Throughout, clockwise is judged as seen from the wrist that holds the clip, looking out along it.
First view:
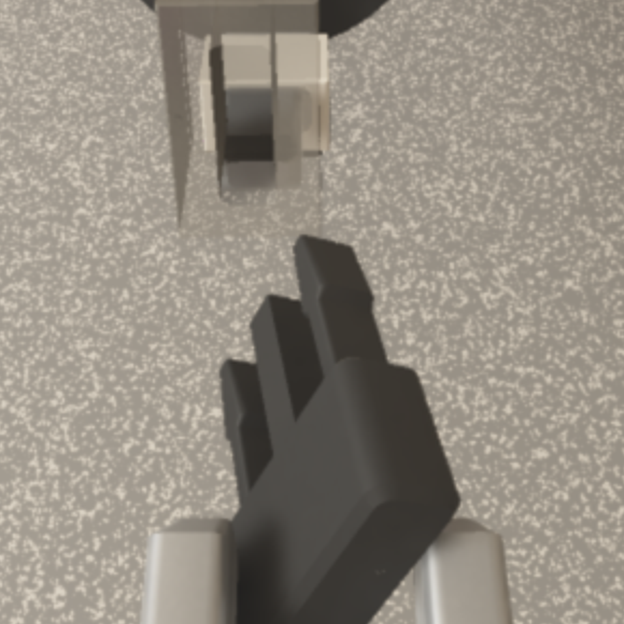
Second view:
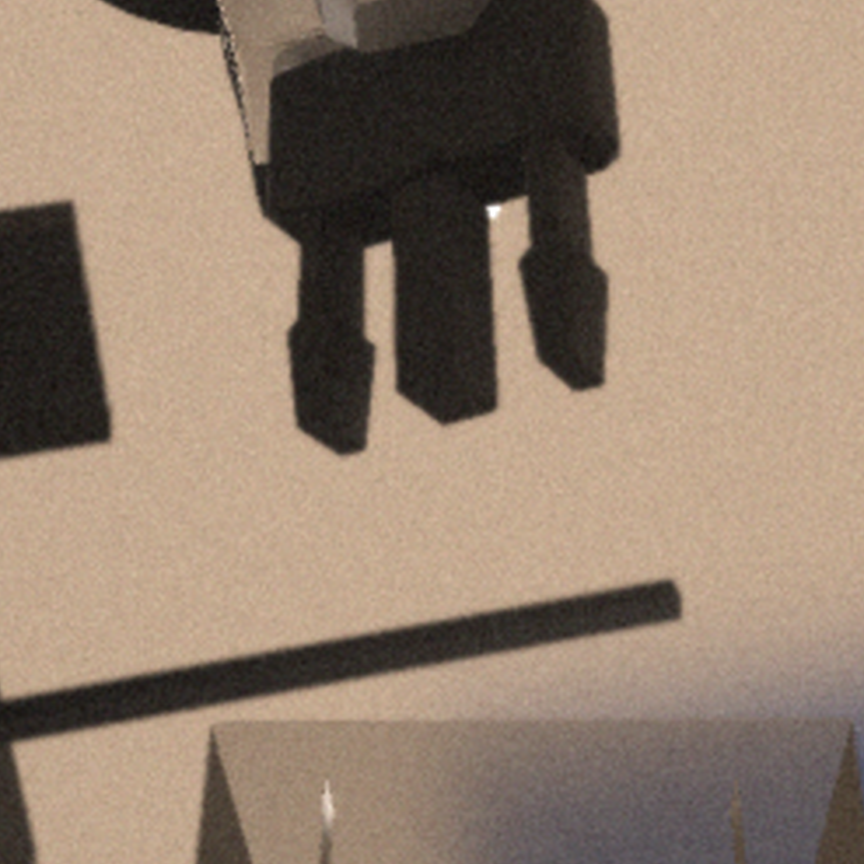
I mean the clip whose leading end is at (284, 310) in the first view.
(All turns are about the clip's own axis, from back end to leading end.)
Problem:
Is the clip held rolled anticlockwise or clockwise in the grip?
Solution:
Clockwise
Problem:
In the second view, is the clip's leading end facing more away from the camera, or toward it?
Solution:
Toward
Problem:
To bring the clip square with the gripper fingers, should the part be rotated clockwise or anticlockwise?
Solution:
Anticlockwise
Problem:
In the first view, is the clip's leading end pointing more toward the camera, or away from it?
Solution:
Away
